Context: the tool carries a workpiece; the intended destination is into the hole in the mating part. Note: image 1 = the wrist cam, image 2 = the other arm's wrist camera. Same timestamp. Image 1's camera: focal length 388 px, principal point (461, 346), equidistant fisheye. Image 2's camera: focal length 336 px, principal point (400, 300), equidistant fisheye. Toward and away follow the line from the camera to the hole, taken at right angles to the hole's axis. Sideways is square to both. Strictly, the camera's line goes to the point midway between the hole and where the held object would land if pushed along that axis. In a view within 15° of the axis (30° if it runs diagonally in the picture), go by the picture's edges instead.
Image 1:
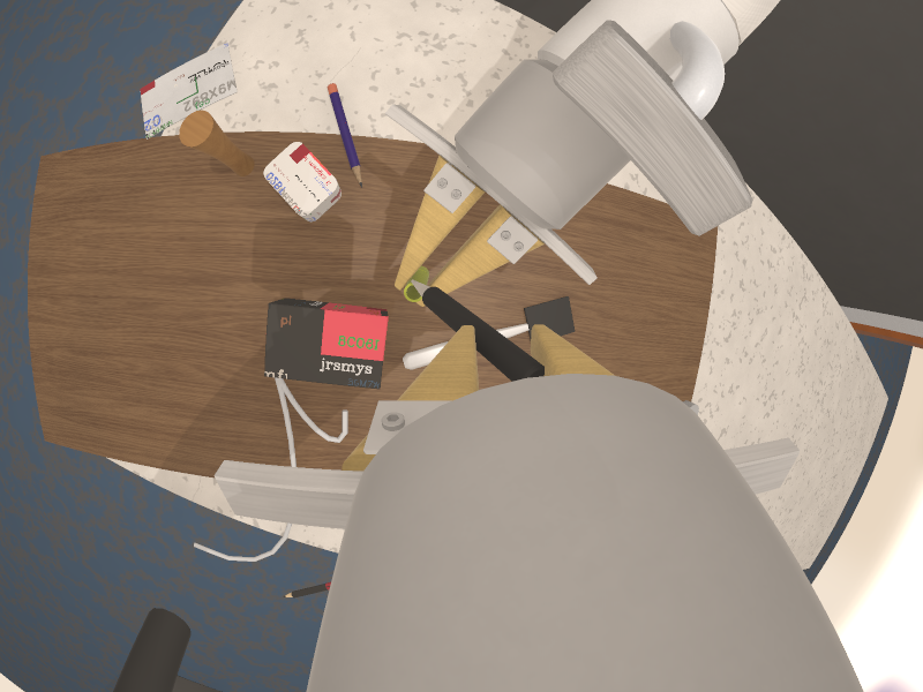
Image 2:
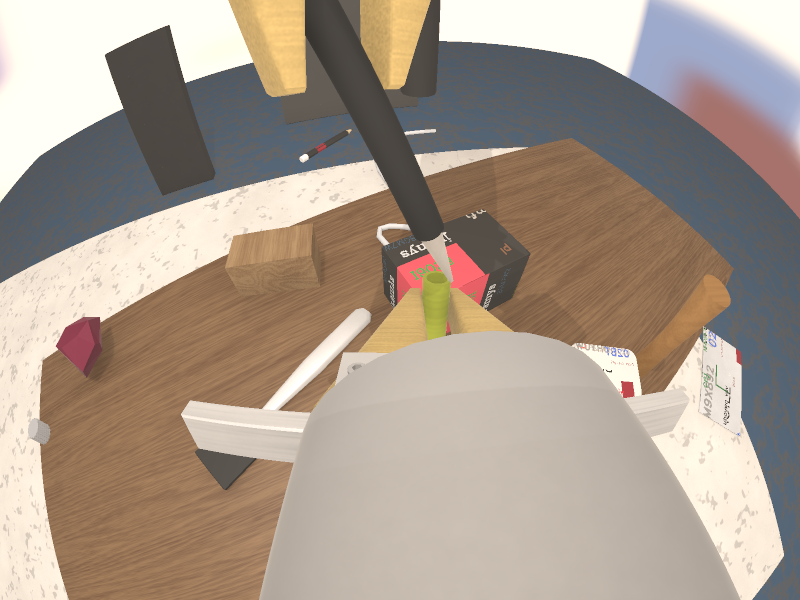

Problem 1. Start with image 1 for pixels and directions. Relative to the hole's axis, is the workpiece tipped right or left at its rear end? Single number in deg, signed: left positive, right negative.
-26

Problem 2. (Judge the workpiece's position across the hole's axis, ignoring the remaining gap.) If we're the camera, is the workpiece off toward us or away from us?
toward us

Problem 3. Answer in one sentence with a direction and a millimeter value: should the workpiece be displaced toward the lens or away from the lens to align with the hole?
It should be displaced 5.8 mm away from the lens.
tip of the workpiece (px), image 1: (412, 281)
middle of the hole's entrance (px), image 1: (414, 292)
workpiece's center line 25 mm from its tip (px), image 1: (433, 297)
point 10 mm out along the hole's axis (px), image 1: (411, 299)
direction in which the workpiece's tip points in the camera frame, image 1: [-0.46, -0.43, 0.78]
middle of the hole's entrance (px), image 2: (437, 278)
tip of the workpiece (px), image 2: (451, 280)
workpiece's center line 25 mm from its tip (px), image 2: (427, 227)
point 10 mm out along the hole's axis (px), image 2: (438, 252)
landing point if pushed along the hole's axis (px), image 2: (450, 285)
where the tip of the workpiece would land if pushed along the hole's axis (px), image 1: (412, 280)
